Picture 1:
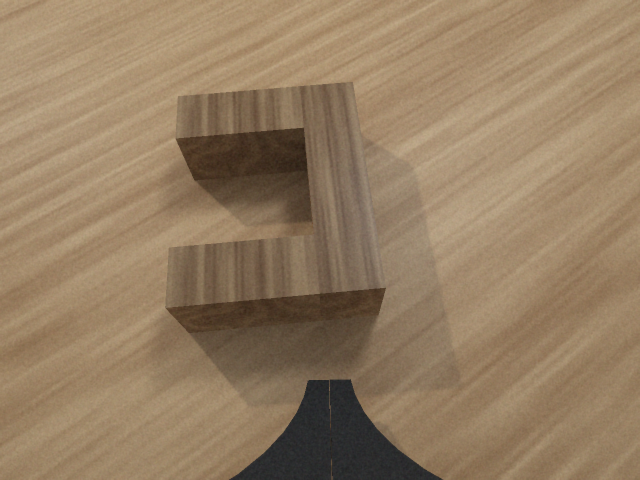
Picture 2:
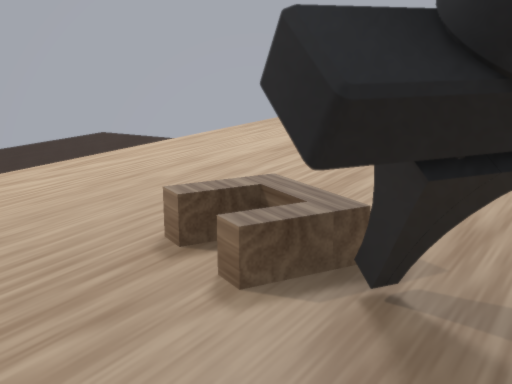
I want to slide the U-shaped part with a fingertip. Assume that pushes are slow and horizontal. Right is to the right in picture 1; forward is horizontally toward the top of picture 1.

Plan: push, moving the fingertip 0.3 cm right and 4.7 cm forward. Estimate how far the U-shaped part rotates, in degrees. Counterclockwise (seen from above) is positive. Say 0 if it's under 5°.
6
